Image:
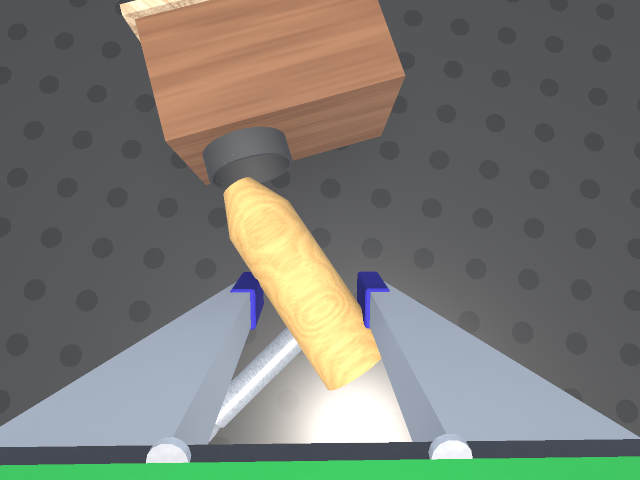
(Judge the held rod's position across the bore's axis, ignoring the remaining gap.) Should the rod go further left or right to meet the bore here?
right
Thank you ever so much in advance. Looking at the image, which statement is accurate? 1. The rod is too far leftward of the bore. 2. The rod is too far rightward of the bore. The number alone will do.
1
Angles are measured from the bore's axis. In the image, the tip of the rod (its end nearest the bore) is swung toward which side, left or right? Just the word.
left
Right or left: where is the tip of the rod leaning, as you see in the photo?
left
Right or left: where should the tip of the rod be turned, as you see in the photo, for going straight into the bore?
right
